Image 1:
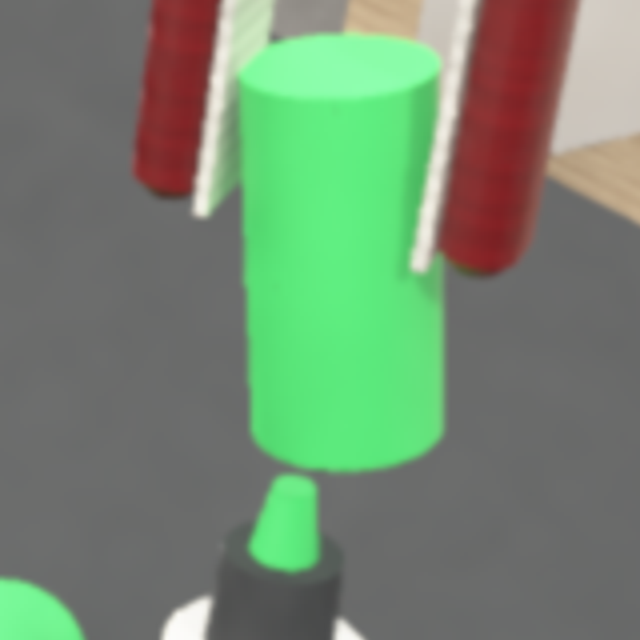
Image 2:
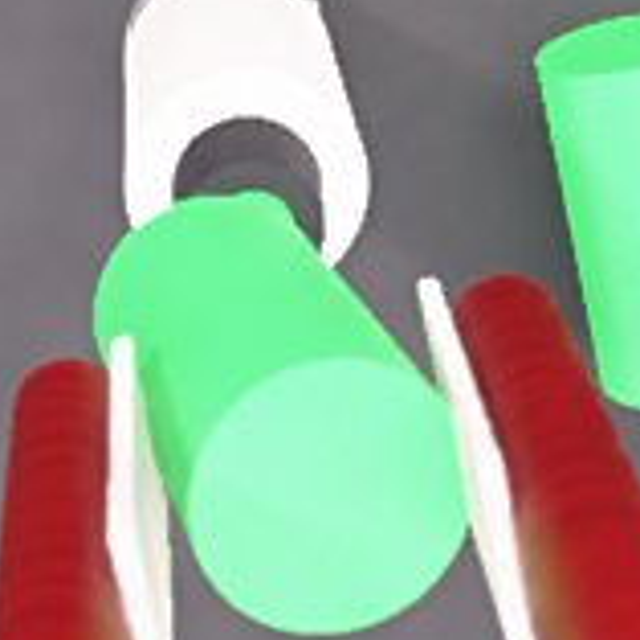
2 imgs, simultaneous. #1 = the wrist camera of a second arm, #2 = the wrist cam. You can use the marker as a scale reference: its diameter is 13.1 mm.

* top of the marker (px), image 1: (294, 486)
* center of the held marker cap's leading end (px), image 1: (347, 430)
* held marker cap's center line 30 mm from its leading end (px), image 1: (340, 126)
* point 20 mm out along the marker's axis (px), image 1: (326, 298)
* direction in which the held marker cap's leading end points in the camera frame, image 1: [0.08, 0.90, 0.43]
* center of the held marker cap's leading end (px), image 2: (210, 309)
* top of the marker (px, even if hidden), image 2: (258, 263)
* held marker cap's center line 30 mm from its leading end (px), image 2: (309, 461)
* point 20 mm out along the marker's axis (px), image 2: (273, 363)
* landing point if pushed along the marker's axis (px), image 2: (207, 274)
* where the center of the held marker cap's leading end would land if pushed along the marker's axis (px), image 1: (335, 497)

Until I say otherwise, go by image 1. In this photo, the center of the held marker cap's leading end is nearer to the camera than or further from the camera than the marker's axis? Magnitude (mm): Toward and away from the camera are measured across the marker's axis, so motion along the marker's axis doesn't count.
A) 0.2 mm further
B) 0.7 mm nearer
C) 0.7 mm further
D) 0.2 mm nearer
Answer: B

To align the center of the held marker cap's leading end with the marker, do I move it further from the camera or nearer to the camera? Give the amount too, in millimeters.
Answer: further, 0.7 mm

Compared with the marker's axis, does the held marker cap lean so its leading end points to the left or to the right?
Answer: right

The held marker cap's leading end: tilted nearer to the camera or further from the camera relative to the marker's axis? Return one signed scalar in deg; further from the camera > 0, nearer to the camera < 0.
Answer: -2

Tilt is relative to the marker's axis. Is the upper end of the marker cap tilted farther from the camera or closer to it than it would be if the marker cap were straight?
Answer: farther

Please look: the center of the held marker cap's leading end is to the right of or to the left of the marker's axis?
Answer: right

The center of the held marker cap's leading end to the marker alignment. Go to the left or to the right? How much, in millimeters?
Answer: left, 4.0 mm

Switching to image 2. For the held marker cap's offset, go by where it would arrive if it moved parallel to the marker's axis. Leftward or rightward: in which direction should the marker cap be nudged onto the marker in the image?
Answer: Rightward
